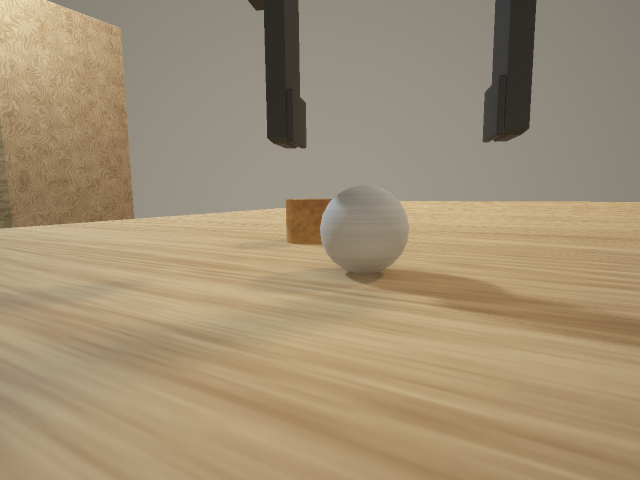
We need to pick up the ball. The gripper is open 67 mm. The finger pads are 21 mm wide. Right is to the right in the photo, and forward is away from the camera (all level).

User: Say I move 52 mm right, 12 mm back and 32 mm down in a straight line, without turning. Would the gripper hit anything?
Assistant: Yes.
